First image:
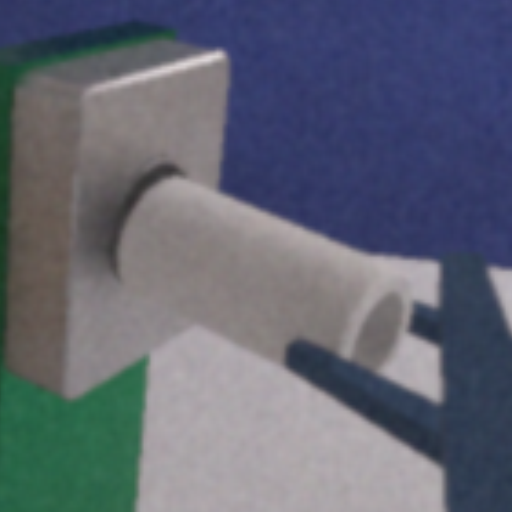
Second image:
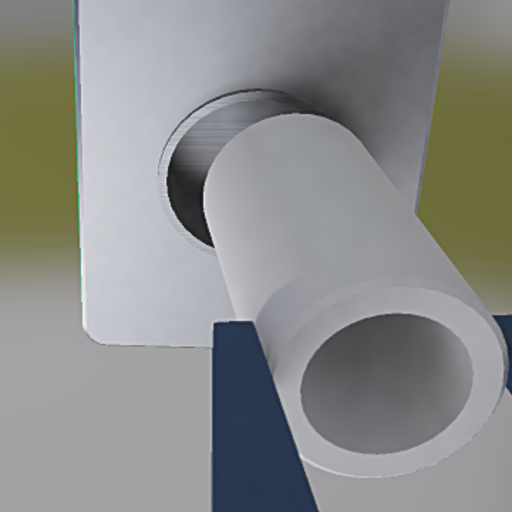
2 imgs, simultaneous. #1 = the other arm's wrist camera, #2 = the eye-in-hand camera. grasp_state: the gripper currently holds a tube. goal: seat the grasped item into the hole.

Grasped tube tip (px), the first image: [160, 236]
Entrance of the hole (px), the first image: [154, 222]
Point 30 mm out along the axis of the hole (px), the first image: [244, 253]
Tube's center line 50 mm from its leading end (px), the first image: [310, 306]
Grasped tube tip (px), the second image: [288, 194]
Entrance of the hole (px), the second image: [252, 180]
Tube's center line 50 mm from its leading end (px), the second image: [351, 317]
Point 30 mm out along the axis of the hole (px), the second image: [263, 250]
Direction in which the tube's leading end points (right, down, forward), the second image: [0.06, -0.45, 0.89]
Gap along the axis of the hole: 6.8 mm
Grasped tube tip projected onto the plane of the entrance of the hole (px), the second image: [285, 180]
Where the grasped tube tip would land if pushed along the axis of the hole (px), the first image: [140, 229]
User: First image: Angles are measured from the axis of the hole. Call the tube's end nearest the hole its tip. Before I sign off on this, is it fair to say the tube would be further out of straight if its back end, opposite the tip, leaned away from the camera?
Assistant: No
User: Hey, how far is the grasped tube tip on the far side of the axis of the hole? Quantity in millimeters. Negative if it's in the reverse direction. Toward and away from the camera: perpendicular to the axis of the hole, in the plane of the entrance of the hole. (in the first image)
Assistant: -5.8
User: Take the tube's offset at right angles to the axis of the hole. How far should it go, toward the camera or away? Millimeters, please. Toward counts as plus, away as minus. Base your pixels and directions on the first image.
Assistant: -5.8 mm
